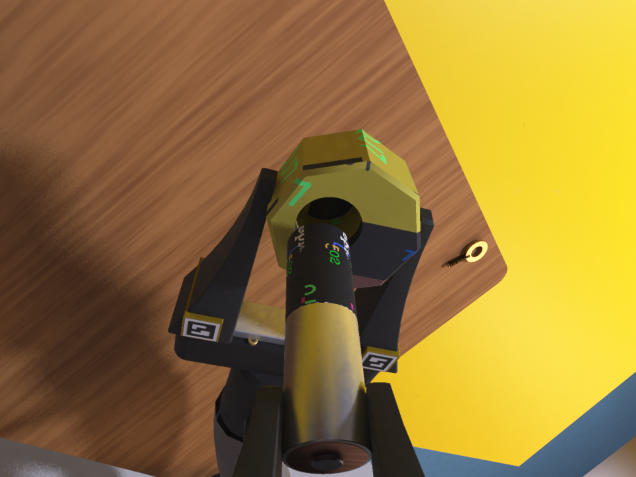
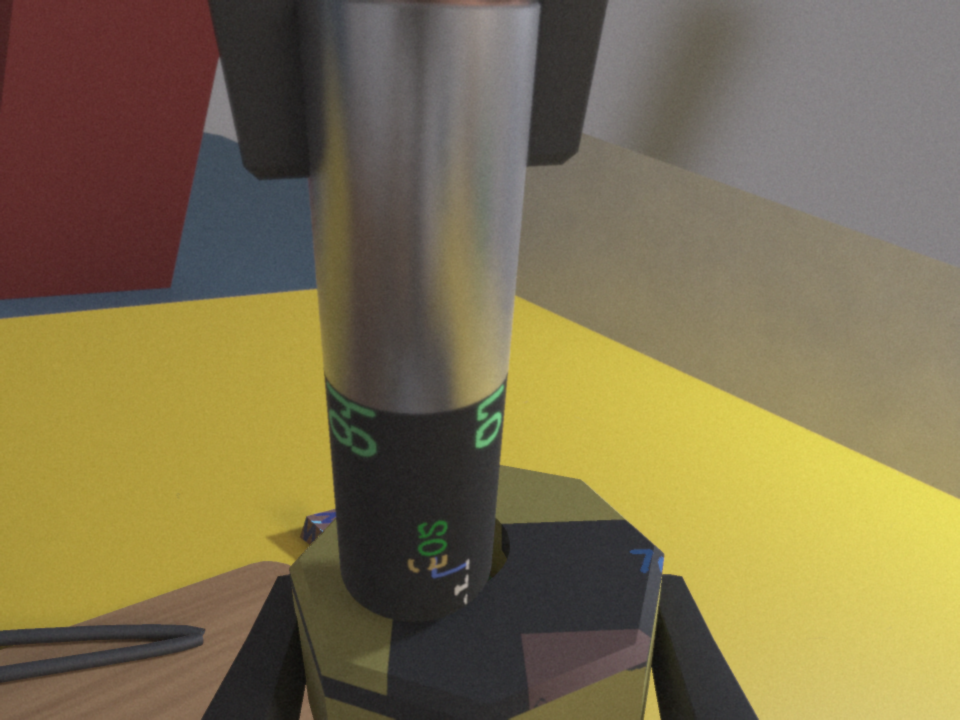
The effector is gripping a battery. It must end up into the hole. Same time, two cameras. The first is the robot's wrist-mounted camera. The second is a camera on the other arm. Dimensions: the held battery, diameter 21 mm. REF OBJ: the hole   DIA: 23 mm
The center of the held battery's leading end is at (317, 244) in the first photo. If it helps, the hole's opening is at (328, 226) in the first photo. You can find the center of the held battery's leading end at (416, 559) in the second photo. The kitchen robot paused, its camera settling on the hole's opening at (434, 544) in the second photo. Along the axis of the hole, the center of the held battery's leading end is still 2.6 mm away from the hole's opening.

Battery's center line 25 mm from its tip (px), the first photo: (320, 303)
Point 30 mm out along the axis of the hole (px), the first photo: (332, 283)
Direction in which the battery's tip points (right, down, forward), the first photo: [-0.03, -0.69, 0.72]
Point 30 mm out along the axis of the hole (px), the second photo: (425, 360)
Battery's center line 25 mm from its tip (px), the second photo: (417, 415)
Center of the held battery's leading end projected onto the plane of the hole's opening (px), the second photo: (417, 574)
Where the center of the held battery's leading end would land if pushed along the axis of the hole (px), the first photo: (317, 240)

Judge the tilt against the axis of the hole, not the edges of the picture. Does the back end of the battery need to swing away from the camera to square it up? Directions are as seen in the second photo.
Yes

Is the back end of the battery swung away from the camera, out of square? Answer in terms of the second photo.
No

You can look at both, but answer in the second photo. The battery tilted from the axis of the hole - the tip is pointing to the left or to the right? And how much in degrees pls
3° left

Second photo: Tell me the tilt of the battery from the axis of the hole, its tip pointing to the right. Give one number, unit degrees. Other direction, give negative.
-3

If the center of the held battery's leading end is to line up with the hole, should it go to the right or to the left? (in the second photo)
Right

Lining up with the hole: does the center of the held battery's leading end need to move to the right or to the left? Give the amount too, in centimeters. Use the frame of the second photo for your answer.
0.26 cm right

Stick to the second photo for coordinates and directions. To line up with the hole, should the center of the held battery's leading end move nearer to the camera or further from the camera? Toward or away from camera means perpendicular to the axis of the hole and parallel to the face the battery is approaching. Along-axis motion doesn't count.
Further

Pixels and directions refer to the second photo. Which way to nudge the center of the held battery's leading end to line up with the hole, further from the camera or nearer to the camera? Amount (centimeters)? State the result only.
0.64 cm further

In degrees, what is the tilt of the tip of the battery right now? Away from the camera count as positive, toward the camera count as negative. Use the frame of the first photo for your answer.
-10°
